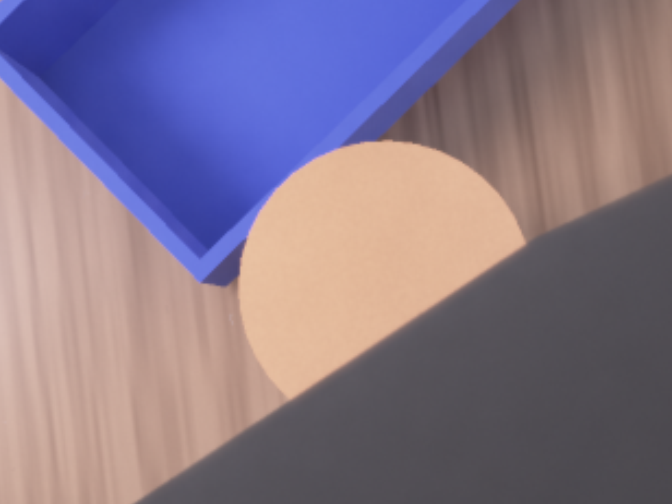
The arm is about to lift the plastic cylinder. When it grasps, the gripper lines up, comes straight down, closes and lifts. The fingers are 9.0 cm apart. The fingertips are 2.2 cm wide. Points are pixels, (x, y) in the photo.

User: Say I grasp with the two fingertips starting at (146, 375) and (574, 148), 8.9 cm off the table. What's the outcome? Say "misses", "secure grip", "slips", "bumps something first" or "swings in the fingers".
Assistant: secure grip
